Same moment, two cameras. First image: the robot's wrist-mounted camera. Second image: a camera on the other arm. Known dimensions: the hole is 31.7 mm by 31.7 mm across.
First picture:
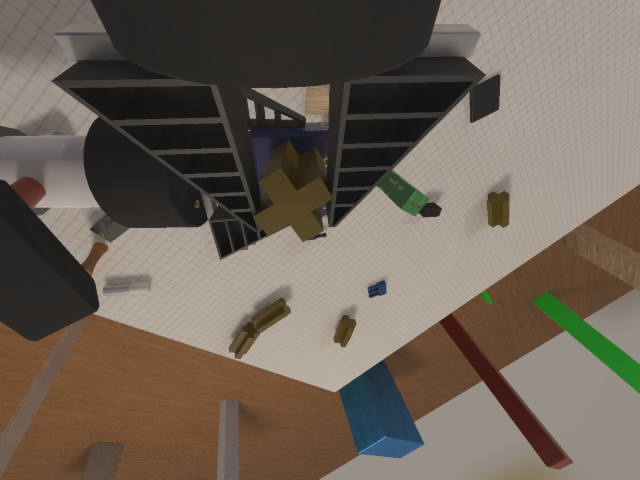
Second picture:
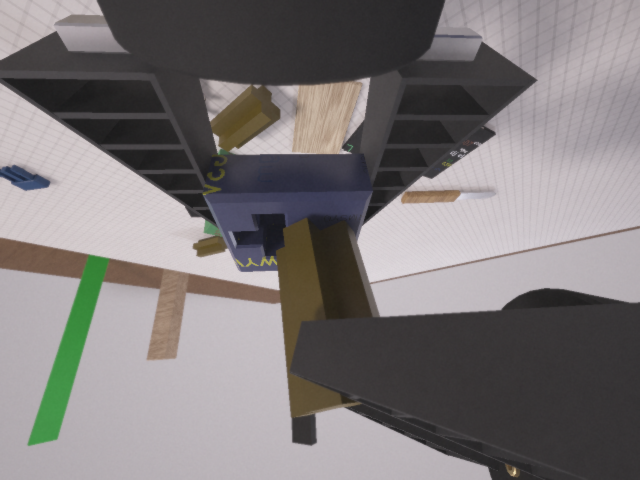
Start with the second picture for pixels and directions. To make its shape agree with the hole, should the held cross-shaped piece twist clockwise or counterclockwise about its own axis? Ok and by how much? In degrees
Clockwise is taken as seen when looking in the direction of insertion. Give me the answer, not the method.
30 degrees clockwise
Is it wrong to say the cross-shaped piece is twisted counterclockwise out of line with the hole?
No
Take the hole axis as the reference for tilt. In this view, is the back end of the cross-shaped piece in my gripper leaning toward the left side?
No
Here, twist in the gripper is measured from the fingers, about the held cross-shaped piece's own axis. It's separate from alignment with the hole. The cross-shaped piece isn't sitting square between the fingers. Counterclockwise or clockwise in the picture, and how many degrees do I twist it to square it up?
Clockwise, 30°
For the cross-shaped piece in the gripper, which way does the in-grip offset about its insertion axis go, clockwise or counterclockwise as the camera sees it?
counterclockwise
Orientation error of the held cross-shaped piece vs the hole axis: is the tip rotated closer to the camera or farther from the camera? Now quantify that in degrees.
2 degrees farther
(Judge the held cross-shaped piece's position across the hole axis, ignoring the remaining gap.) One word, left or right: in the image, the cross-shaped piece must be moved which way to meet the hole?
left
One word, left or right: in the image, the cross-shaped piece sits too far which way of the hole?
right
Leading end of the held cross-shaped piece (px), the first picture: (296, 168)
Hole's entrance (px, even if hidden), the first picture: (298, 192)
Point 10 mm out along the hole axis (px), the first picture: (299, 199)
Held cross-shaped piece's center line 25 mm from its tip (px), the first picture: (295, 182)
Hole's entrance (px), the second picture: (273, 239)
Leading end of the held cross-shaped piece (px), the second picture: (314, 241)
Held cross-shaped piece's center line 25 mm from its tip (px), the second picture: (326, 299)
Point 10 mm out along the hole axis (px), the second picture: (272, 260)
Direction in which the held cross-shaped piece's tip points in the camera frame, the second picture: [-0.17, -0.79, 0.58]
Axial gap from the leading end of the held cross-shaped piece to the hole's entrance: 2.1 mm
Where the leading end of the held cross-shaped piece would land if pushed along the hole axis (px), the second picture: (314, 237)
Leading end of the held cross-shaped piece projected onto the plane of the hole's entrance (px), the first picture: (296, 166)
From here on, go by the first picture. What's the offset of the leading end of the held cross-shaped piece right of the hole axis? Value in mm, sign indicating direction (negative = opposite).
-0.9
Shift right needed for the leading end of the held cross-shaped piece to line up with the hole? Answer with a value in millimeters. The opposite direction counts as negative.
+0.9
